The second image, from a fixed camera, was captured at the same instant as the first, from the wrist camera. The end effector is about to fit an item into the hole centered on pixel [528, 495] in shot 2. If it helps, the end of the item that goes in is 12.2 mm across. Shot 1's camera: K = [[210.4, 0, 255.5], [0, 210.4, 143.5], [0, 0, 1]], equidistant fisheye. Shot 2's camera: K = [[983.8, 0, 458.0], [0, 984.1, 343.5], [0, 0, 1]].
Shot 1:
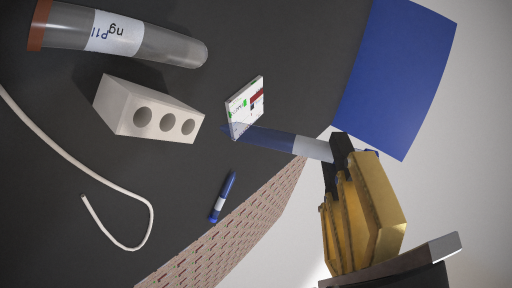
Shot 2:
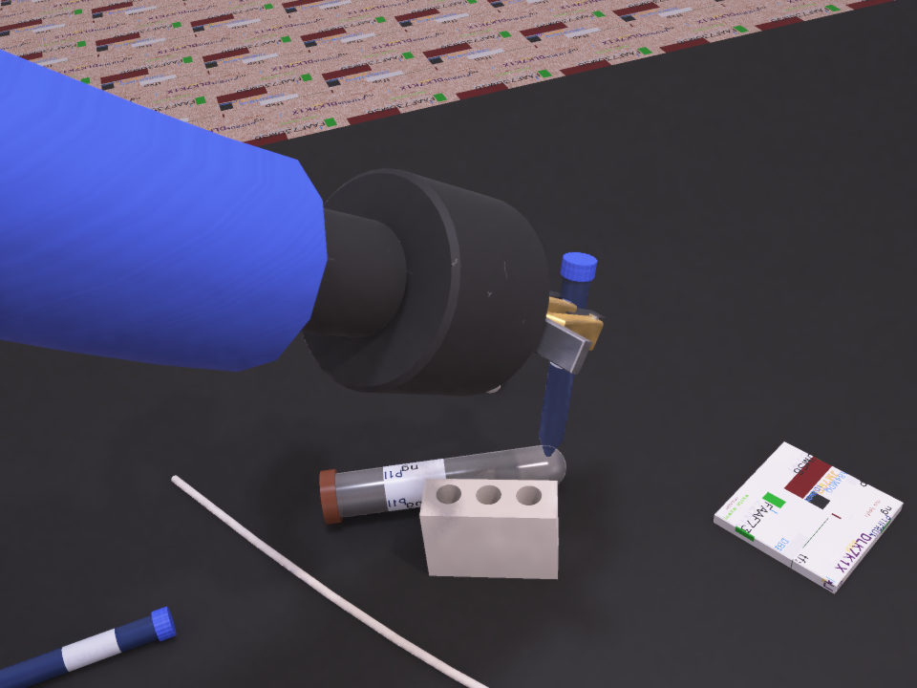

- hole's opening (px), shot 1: (188, 127)
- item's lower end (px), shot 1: (220, 127)
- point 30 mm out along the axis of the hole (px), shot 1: (218, 146)
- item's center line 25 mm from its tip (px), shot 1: (255, 135)
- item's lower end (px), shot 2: (547, 454)
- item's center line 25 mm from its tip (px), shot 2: (555, 410)
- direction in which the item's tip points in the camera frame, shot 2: [-0.10, 0.89, 0.45]
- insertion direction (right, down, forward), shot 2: [0.08, 0.76, 0.64]
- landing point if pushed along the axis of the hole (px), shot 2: (548, 481)
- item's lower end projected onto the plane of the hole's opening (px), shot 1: (202, 116)

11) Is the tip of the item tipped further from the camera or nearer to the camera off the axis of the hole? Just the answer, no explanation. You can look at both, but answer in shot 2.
nearer

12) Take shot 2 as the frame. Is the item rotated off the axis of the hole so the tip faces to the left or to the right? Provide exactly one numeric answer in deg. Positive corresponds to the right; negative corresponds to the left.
-10

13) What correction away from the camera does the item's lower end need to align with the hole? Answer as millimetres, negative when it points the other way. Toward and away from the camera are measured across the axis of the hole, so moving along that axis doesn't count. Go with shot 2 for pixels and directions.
-9.0

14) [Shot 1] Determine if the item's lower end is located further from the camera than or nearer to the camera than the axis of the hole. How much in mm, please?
7.6 mm further

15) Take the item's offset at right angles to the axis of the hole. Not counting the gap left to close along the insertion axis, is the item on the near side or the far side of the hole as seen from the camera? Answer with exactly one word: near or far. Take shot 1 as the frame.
far

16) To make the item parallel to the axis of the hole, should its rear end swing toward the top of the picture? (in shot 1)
no

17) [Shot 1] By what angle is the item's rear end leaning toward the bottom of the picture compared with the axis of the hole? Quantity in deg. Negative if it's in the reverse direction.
-15
